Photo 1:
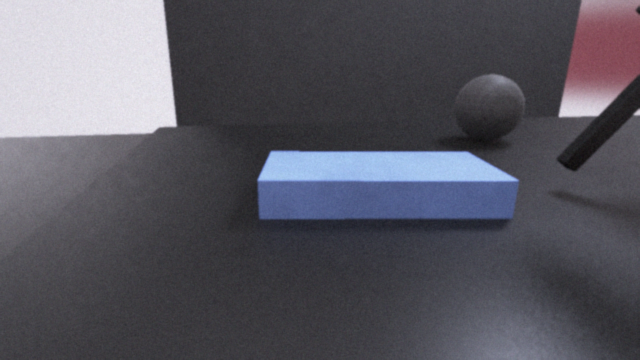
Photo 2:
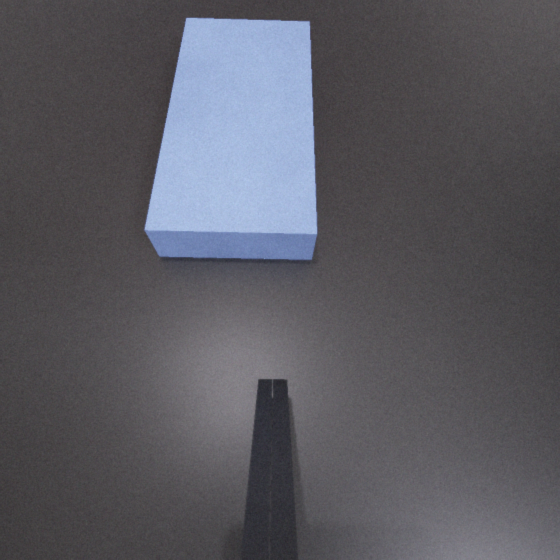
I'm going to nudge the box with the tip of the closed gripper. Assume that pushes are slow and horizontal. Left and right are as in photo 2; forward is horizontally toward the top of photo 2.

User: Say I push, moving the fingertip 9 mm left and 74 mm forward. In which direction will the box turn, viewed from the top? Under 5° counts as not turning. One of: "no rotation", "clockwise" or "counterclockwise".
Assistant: no rotation
